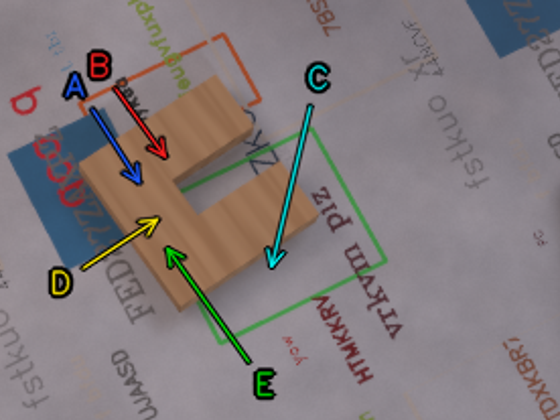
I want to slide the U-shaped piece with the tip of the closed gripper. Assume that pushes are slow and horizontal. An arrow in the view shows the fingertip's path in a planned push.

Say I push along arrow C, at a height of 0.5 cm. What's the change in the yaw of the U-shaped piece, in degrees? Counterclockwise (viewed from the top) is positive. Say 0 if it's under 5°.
-46
